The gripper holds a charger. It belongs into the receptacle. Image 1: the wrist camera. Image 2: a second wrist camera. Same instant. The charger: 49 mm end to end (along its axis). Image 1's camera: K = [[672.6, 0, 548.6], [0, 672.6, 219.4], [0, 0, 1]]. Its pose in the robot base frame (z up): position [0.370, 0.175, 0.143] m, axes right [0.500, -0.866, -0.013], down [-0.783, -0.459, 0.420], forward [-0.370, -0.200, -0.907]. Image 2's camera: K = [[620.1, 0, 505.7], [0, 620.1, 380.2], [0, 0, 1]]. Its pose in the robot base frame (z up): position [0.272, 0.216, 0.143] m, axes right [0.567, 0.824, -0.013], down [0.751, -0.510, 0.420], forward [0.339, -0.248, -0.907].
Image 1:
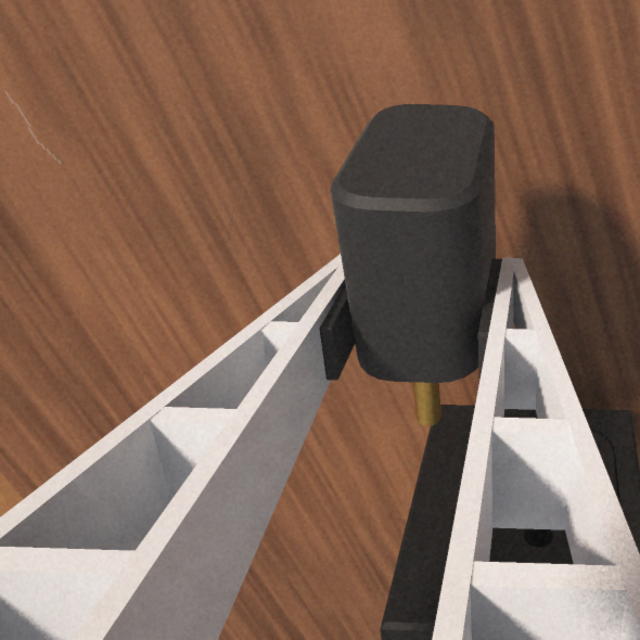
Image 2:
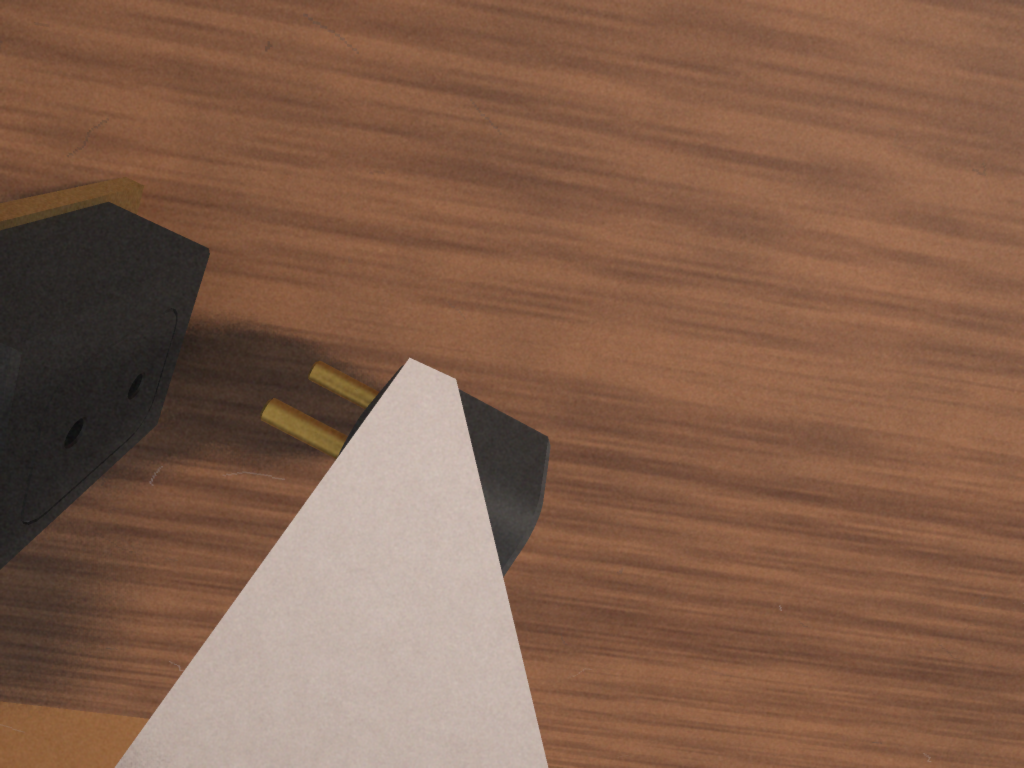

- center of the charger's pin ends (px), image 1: (437, 378)
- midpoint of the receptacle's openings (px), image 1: (539, 495)
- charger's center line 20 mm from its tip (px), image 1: (431, 295)
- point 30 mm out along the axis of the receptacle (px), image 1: (543, 377)
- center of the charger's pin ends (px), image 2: (290, 387)
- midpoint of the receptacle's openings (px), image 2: (108, 407)
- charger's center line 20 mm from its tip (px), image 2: (388, 437)
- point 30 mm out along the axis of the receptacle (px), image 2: (262, 470)
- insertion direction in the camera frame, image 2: [-0.89, -0.42, -0.18]
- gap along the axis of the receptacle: 29.1 mm
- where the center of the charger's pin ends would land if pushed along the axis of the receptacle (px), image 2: (132, 317)
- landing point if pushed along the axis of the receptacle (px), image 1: (443, 492)
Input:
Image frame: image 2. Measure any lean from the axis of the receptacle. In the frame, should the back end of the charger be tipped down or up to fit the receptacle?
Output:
up
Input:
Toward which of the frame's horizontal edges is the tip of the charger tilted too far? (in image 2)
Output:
Toward the top edge
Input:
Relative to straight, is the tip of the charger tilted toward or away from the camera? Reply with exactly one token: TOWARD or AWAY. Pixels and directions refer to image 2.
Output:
AWAY
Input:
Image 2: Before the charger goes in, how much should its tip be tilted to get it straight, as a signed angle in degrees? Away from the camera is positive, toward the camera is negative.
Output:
-6°
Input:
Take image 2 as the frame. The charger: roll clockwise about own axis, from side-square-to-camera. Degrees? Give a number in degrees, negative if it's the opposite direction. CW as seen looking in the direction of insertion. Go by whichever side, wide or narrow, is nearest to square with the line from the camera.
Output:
-32
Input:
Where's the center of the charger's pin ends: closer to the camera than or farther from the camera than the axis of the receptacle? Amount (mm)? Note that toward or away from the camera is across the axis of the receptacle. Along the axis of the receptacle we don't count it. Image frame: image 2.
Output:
11.5 mm closer
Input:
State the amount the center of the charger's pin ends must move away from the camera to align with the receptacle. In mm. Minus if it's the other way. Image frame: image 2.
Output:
+11.5
